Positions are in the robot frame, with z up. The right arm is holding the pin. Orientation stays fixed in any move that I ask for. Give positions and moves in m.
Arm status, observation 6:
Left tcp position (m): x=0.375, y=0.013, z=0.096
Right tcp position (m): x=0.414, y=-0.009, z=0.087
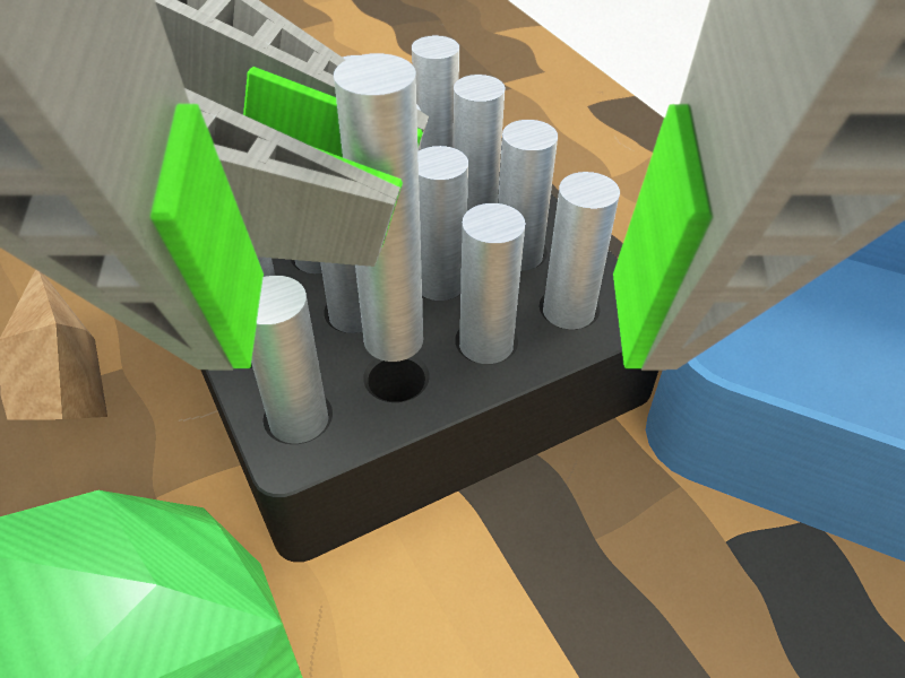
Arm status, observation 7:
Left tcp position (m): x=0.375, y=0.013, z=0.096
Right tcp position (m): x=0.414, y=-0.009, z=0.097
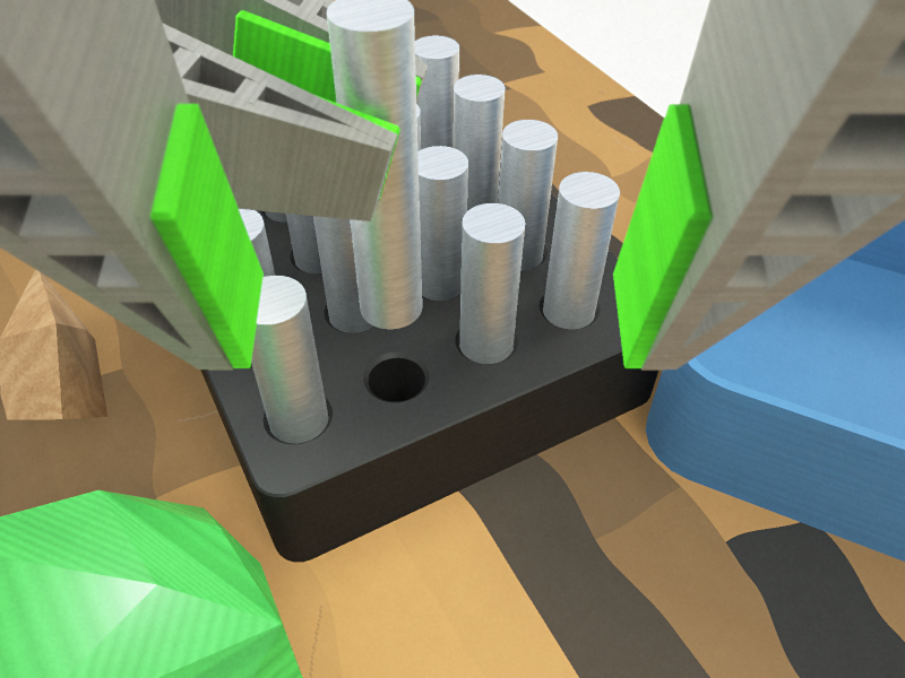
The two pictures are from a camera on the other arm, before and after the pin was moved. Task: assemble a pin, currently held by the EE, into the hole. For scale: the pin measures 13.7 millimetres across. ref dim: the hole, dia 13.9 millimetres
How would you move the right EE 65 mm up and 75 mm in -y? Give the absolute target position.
x=0.414, y=-0.084, z=0.162
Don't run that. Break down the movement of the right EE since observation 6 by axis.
x=0.000, y=0.000, z=0.010
